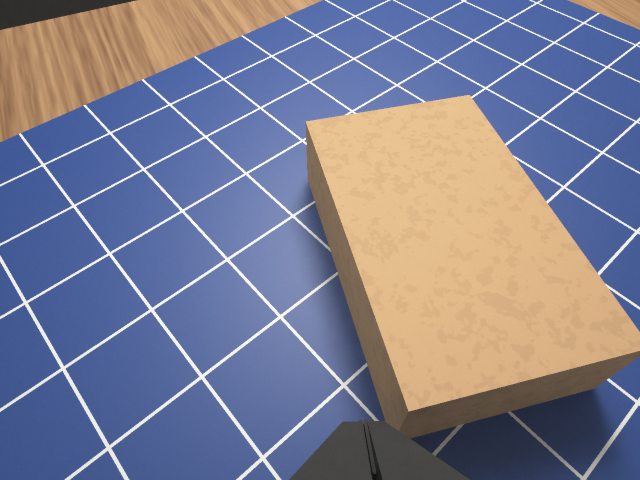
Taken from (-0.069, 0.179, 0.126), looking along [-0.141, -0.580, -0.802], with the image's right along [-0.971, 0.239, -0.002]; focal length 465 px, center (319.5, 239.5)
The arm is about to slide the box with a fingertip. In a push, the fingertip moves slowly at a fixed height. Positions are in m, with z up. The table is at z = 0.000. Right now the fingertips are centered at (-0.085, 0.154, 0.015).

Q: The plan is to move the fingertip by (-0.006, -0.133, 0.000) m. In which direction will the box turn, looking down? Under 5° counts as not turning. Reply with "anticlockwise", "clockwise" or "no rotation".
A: no rotation

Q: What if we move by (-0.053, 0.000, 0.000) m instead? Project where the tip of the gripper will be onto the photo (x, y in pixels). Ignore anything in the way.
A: (572, 377)
